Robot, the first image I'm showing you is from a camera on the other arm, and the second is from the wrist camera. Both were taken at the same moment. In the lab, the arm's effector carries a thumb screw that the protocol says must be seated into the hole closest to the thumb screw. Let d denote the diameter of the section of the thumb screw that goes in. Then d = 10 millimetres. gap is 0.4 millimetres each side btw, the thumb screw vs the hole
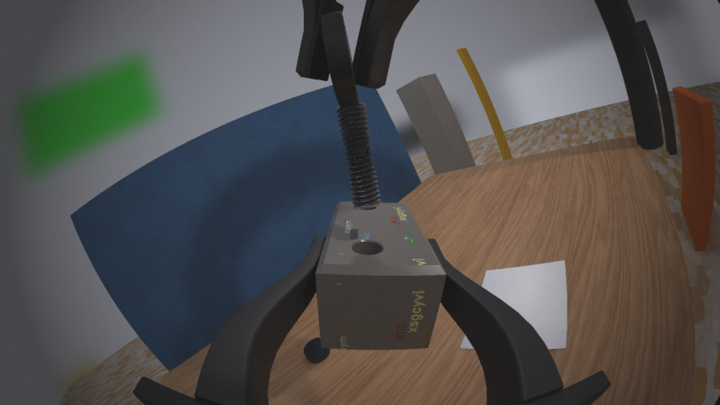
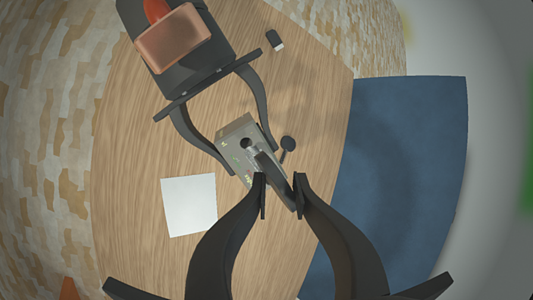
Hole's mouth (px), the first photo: [367, 246]
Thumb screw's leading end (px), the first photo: [367, 206]
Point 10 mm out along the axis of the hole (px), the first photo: [368, 219]
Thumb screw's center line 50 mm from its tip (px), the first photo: [343, 62]
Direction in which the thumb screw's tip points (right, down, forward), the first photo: [0.16, 0.98, 0.15]
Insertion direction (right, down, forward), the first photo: [-0.02, 0.96, 0.28]
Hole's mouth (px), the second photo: [246, 143]
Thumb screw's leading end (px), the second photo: [249, 151]
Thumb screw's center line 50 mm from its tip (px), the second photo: [278, 184]
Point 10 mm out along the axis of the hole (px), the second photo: [247, 147]
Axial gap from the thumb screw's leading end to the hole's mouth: 14 mm
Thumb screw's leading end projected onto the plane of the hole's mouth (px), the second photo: [248, 145]
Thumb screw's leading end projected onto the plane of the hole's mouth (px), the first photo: [365, 243]

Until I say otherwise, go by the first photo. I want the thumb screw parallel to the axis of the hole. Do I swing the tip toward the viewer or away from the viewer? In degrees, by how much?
Away, 7 deg

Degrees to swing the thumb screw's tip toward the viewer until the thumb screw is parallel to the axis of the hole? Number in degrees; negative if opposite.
-7

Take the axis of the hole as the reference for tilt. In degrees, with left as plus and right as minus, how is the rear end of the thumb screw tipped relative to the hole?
+11°

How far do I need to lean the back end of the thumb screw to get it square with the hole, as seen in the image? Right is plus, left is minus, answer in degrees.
11°

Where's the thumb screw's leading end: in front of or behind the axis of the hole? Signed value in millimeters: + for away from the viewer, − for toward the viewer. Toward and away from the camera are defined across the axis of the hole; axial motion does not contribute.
2

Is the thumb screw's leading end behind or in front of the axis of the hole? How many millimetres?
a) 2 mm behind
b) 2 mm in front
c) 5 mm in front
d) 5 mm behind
a

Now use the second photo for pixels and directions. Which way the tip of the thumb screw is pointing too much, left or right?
It points too much to the left.
